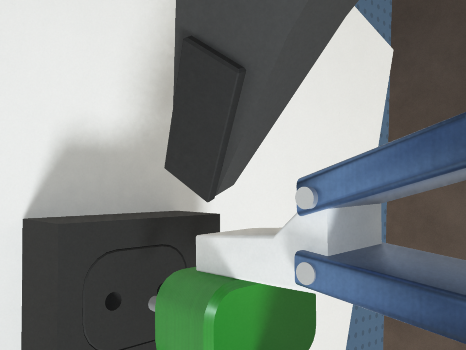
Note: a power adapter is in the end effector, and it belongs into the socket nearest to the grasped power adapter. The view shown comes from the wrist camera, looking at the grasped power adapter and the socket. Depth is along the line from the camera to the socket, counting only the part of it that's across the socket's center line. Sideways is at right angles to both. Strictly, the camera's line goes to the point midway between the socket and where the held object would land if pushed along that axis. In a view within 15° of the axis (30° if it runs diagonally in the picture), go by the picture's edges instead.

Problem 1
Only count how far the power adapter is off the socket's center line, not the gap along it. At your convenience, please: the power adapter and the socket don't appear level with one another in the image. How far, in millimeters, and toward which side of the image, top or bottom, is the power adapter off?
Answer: Toward the top, 3 mm
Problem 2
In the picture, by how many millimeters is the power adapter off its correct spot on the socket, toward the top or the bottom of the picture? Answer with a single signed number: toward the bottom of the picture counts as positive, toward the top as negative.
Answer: -3 mm
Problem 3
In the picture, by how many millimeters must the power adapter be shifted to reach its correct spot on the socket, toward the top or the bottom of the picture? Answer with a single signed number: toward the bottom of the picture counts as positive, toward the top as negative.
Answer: +3 mm
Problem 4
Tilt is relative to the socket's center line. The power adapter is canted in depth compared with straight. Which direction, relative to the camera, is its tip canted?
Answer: Away from the camera
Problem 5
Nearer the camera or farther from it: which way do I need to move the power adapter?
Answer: Nearer the camera.
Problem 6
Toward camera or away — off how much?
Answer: 5 mm away from the camera.
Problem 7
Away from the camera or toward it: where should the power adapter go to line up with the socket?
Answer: Toward it
